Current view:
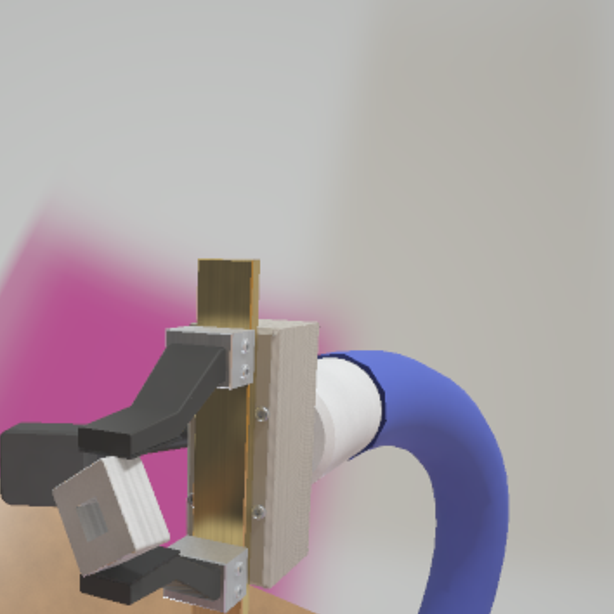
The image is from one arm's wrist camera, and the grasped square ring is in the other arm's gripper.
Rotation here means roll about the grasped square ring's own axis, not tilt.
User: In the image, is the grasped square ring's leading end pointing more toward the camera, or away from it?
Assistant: toward
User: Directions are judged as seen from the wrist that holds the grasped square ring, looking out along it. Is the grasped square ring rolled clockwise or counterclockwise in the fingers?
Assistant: clockwise
